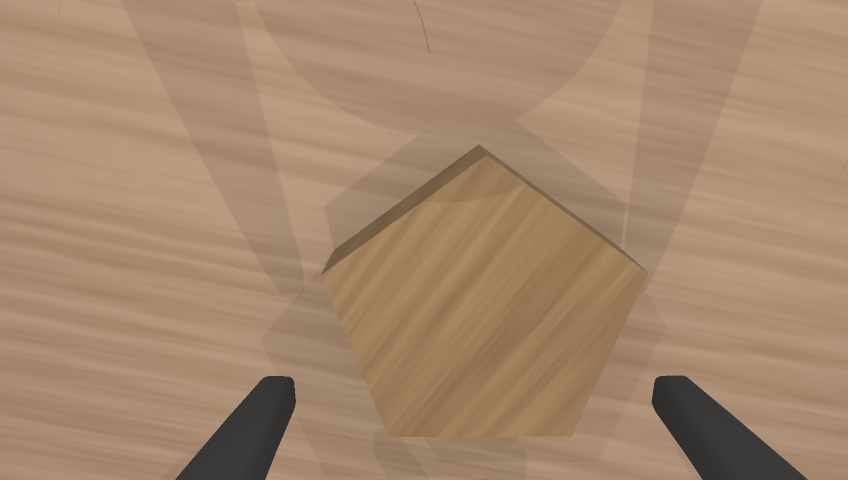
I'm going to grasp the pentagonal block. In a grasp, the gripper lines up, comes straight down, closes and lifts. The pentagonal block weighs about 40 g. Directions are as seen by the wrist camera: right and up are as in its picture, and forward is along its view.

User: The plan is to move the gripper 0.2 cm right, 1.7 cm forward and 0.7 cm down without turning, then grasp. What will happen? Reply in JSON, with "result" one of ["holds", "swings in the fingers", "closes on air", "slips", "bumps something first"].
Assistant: {"result": "holds"}
